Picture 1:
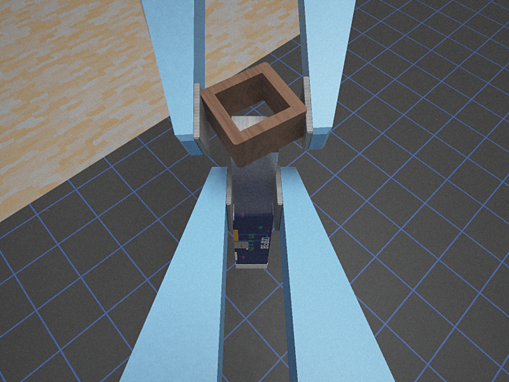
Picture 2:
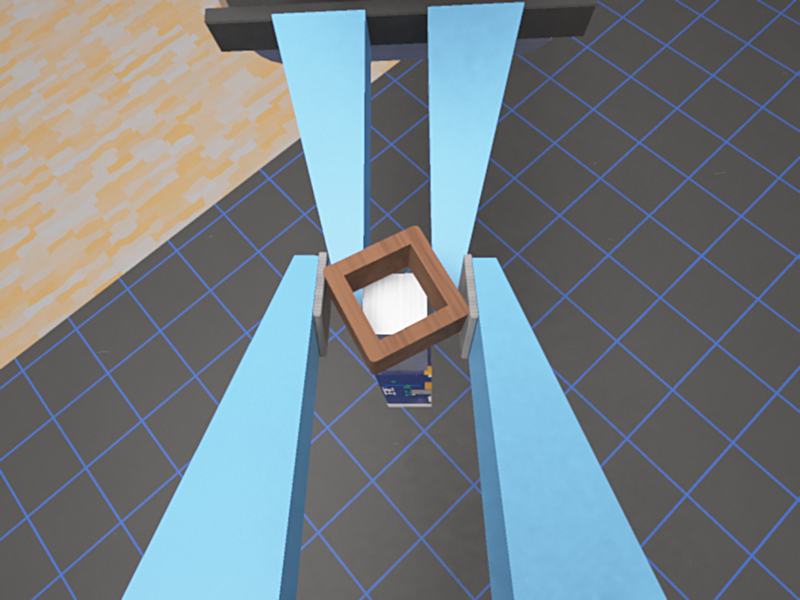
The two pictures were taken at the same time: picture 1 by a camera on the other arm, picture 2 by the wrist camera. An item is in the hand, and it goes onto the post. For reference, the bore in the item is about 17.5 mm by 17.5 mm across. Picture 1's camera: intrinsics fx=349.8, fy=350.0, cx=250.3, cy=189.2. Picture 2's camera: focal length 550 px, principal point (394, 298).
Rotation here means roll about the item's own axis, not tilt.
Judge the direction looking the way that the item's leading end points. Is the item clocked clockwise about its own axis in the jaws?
No
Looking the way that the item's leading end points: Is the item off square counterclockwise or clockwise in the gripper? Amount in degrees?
Counterclockwise, 29°
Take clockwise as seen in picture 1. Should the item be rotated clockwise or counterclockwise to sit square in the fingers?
Clockwise
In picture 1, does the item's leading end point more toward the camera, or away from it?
Away
